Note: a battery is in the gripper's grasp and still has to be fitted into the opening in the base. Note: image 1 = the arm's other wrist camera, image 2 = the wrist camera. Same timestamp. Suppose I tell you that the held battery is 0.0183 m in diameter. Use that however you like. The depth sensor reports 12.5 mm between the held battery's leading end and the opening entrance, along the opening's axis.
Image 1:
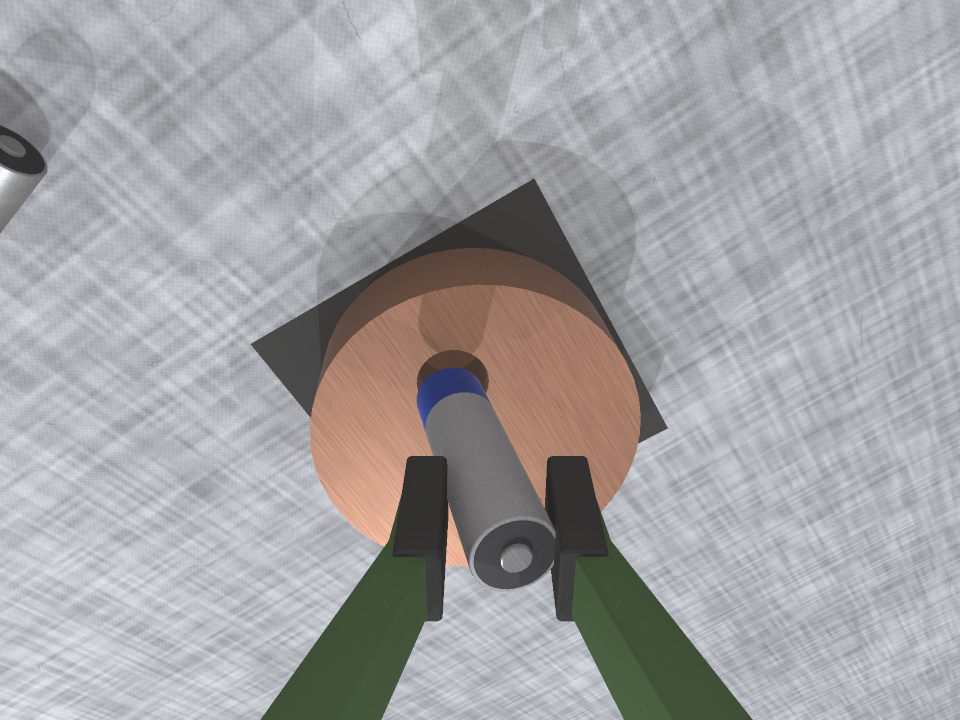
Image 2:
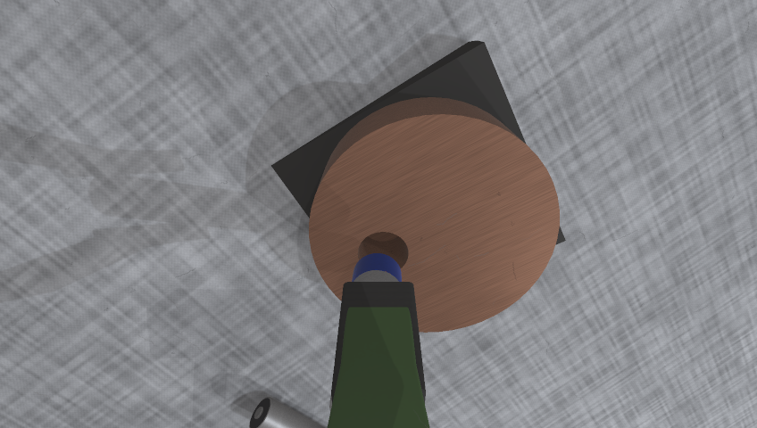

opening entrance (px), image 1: (452, 382)
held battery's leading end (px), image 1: (449, 397)
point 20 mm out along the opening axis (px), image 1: (456, 418)
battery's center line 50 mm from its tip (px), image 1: (496, 509)
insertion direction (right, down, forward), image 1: [-0.08, -0.45, 0.89]
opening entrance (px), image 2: (383, 253)
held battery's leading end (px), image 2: (377, 274)
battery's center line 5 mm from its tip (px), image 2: (376, 281)
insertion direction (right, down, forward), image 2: [0.01, -0.45, 0.89]
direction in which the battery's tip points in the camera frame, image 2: [0.02, -0.31, 0.95]
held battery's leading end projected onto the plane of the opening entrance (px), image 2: (377, 256)
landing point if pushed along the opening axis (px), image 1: (447, 375)
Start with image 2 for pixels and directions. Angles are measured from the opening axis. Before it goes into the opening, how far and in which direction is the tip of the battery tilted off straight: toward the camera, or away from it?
9° away from the camera
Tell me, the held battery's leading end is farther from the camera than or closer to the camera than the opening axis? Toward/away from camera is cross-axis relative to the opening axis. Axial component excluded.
farther
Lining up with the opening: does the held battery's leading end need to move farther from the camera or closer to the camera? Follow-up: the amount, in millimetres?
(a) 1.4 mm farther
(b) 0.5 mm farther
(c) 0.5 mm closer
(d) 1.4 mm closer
d
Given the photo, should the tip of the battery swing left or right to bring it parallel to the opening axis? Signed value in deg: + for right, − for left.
-1
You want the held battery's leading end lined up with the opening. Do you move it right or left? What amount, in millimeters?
right, 2.2 mm
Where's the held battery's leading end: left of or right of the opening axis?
left
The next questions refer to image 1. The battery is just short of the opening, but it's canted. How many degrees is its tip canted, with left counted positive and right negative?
+9°
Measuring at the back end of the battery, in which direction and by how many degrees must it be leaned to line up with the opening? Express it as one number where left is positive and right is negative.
+9°
